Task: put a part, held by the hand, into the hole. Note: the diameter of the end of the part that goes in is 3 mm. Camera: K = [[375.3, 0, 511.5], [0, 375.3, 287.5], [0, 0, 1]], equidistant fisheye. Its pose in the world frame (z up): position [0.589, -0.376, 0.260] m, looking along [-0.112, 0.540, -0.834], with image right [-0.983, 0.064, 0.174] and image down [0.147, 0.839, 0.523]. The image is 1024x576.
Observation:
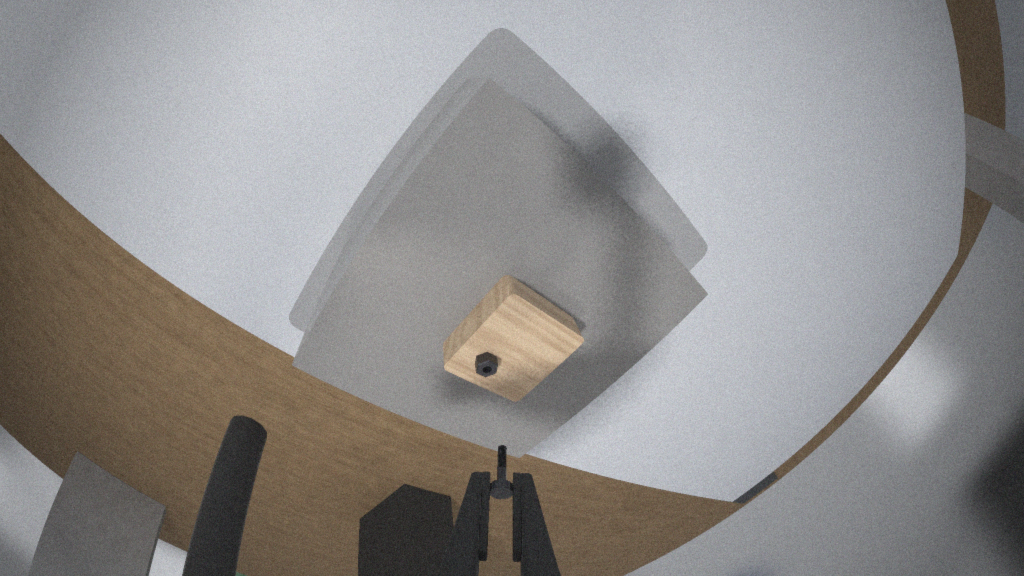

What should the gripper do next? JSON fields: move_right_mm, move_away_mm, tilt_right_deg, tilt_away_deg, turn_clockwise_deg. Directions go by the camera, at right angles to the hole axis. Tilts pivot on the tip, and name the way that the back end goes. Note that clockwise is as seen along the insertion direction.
{"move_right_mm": -0.1, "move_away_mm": 0.5, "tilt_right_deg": 9, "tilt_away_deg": 7, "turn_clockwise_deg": 0}

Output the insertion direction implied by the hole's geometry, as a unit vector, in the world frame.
[0.00, 0.00, -1.00]

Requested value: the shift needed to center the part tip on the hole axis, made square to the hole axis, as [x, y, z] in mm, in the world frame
[0.1, 0.5, 0.0]

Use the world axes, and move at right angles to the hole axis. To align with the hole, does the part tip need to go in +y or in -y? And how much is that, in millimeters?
0 mm
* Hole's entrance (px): (487, 369)
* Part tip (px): (502, 447)
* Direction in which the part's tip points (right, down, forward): [0.00, -0.44, 0.90]
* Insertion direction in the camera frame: [-0.17, -0.52, 0.83]
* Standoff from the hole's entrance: 39 mm
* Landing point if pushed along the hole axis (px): (487, 368)
